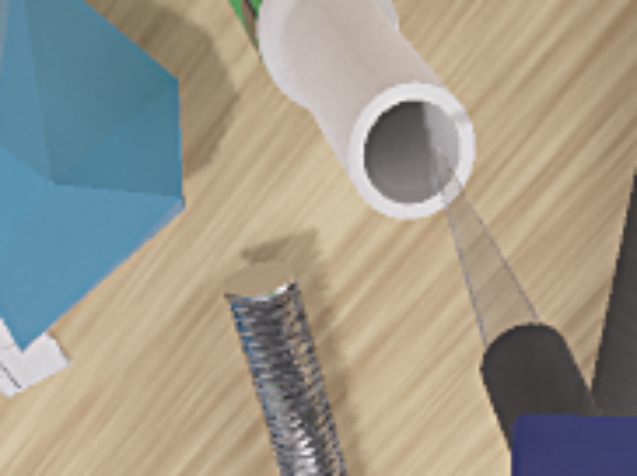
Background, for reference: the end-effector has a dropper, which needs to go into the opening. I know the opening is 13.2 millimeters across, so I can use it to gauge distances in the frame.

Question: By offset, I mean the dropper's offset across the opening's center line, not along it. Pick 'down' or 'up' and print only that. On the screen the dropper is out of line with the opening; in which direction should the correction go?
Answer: down
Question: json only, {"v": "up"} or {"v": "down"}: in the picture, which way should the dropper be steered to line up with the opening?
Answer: {"v": "down"}
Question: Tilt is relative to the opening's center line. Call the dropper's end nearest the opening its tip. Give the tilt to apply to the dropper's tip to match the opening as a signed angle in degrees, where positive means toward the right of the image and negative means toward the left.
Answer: -4°
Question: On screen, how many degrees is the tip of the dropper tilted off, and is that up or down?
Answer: 7°, up
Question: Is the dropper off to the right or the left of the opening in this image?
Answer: The right
